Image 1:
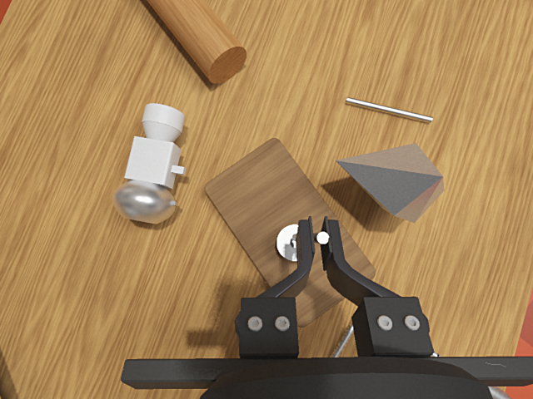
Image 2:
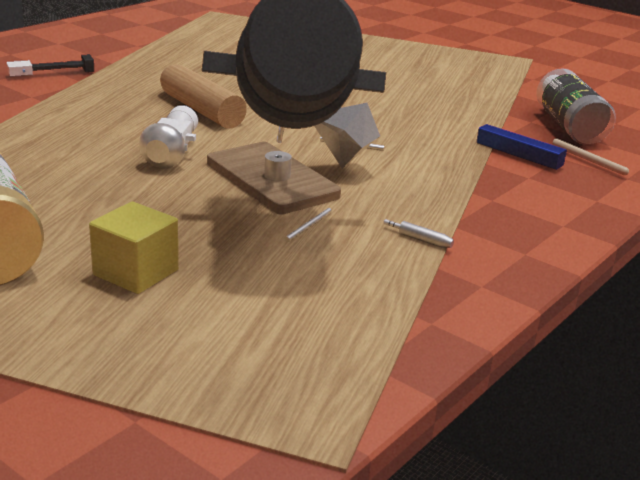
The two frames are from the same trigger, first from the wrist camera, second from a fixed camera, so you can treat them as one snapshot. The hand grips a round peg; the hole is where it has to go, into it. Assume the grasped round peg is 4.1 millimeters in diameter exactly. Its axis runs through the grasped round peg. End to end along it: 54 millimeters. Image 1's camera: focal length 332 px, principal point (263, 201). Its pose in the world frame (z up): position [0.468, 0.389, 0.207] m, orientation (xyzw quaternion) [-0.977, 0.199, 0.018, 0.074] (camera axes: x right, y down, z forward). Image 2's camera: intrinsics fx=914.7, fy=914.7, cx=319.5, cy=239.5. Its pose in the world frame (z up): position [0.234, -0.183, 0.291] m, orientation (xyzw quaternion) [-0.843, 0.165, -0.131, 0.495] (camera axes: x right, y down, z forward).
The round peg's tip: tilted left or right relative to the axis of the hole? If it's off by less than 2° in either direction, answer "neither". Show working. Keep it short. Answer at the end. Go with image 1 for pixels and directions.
Tip at (295, 237)
50 mm back along its center line: (320, 237)
If it were straight, that would be at (299, 233)
The difference has a component of 20.6 px right
At about 2.74 px/mm, that's 20.6 / 2.74 = 7.5 mm
Its tail end leans asin(7.5 / 50) = 9° that way, so its tip points left
Answer: Left
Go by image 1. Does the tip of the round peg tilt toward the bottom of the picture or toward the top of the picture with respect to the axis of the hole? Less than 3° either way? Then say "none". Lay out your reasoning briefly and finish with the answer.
Tip at (295, 237)
50 mm back along its center line: (320, 237)
If it were straight, that would be at (299, 233)
The difference has a component of 4.6 px toward the bottom of the picture
At about 2.73 px/mm, that's 4.6 / 2.73 = 1.7 mm
Its tail end leans asin(1.7 / 50) = 2° that way, so its tip points toward the top of the picture
Answer: none
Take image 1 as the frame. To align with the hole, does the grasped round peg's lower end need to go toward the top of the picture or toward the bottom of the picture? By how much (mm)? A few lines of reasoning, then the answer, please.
Tip at (295, 237), hole at (295, 242)
Gap along the axis ≈ 10.4 mm
Pushed straight in, it lands at (295, 238)
Its miss has a component of 4.8 px toward the top of the picture
Scale that way ≈ 1.84 px/mm
Offset = 4.8 / 1.84 = 2.6 mm
Answer: 2.6 mm down
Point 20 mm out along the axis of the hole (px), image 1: (296, 242)
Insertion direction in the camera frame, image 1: [0.06, 0.14, 0.99]
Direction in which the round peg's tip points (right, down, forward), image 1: [-0.09, 0.10, 0.99]
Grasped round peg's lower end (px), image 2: (278, 141)
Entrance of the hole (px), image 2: (278, 156)
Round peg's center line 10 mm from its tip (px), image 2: (281, 129)
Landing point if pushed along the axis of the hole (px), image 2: (278, 154)
